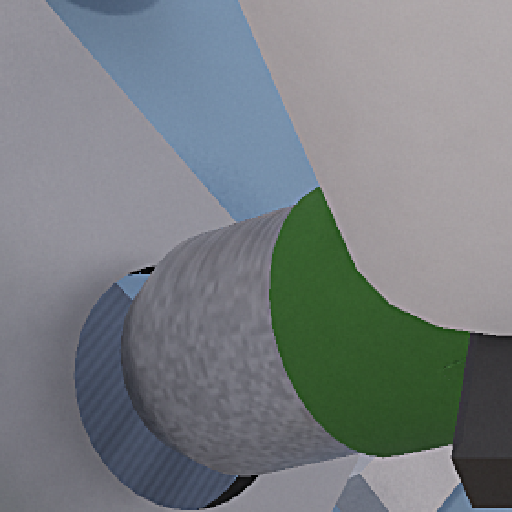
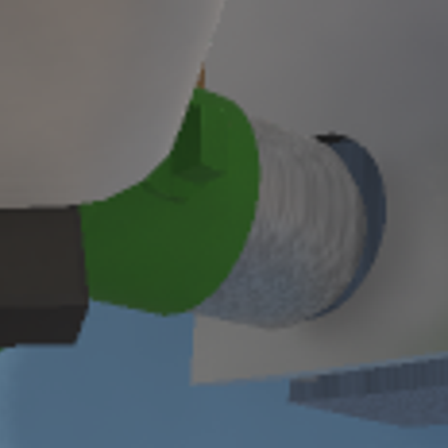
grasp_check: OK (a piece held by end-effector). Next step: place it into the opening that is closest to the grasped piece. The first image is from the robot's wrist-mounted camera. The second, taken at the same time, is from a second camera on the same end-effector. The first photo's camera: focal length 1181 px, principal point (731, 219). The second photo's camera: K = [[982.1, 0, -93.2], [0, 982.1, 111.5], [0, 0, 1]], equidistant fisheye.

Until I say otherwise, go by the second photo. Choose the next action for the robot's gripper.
Swing the piece's rear end 2° nearer to the camera, pivoting on its tip. Move the piece 2 mm toward the top of the picture and 2 mm further from the camera. Then slide it straight in.
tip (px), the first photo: (204, 361)
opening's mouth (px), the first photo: (187, 384)
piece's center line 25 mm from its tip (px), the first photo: (362, 319)
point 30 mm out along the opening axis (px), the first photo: (374, 328)
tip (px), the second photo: (309, 240)
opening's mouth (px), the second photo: (312, 225)
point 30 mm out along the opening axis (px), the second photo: (176, 180)
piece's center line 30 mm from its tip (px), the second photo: (165, 198)
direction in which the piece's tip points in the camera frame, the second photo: [0.91, 0.27, 0.32]
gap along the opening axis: 2 mm
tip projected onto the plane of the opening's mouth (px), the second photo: (315, 242)
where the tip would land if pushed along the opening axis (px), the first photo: (195, 363)
